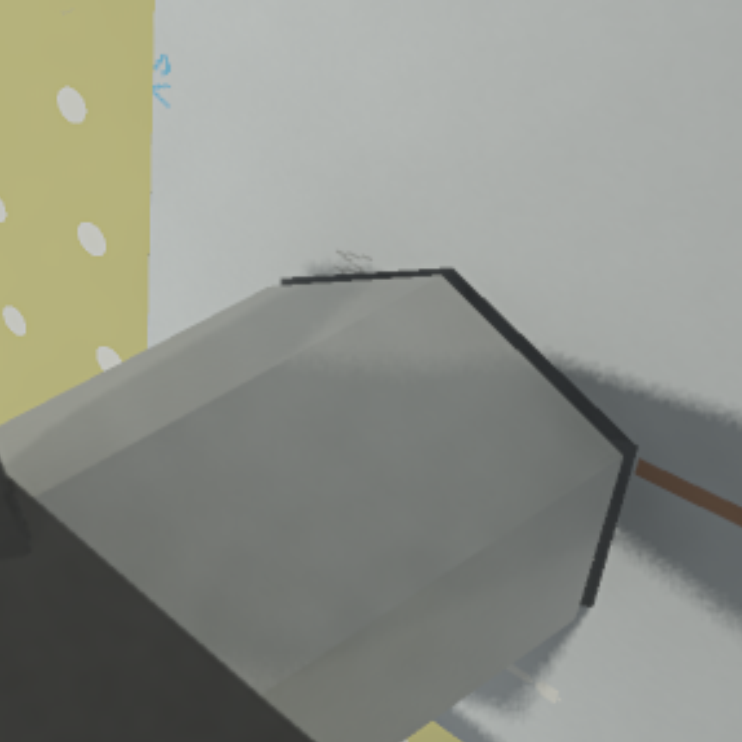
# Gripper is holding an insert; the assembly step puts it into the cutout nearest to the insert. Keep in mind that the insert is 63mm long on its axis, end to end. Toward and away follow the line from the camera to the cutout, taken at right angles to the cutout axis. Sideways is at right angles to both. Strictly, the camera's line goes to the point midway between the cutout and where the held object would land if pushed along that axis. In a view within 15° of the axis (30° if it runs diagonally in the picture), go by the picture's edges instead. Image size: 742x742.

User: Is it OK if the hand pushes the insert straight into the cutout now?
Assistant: Yes. It's lined up and straight, so slide it straight in.
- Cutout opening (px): (425, 430)
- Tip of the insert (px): (410, 440)
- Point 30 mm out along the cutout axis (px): (154, 599)
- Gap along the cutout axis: 1.8 mm
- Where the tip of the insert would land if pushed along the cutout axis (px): (425, 431)
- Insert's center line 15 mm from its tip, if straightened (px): (279, 521)
